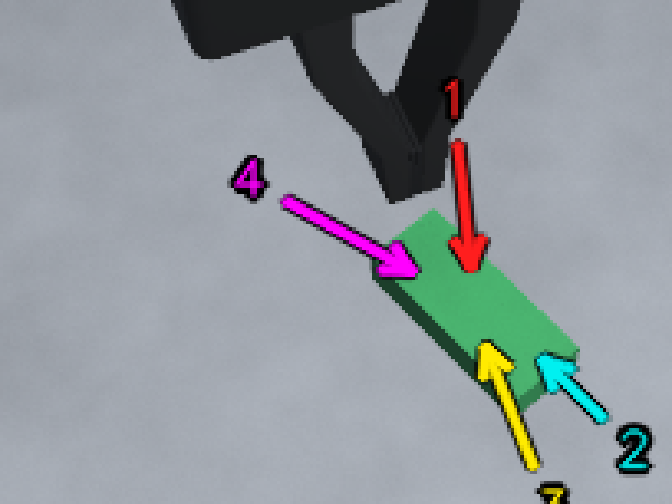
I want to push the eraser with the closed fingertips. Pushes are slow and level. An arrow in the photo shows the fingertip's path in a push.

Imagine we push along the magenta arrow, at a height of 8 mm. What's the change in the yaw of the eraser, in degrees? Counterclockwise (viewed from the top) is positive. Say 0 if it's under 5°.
0
